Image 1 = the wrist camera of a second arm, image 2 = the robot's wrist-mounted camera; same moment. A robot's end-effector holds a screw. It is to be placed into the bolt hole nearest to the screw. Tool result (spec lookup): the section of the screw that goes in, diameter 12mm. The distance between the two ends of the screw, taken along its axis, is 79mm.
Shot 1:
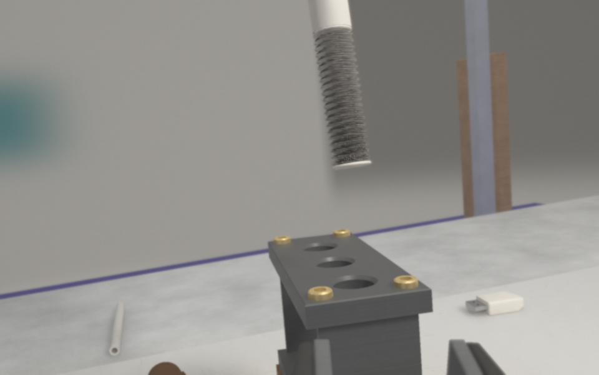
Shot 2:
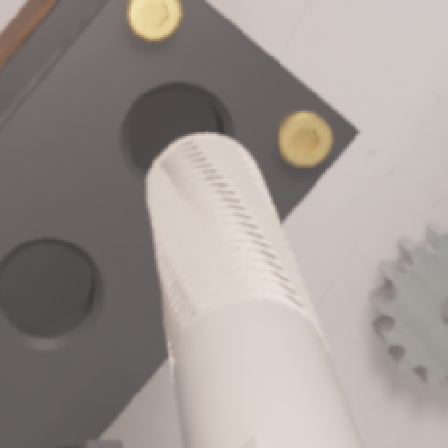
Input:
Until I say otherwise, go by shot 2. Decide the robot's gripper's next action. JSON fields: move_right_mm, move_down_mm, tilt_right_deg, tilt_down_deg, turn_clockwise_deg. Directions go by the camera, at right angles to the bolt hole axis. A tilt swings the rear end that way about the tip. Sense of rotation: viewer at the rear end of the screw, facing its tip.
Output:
{"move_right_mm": 2.0, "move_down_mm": 1.1, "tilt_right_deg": 4, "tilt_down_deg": -8, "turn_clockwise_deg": 0}
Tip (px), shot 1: (352, 166)
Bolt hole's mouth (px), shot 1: (353, 281)
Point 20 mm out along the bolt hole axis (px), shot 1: (348, 216)
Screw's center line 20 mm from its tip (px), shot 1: (342, 99)
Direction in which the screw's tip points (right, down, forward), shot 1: [0.14, 0.99, -0.02]
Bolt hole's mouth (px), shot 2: (177, 139)
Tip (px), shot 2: (204, 186)
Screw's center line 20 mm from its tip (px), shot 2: (223, 262)
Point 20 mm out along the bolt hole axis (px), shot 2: (201, 169)
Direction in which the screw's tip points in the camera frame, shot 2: [0.00, -0.26, 0.96]
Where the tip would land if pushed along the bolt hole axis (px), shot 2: (162, 131)
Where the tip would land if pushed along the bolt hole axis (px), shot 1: (360, 280)
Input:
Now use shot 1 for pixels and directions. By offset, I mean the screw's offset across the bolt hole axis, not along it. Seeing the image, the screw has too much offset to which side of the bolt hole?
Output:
The right
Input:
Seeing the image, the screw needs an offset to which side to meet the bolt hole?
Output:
The left
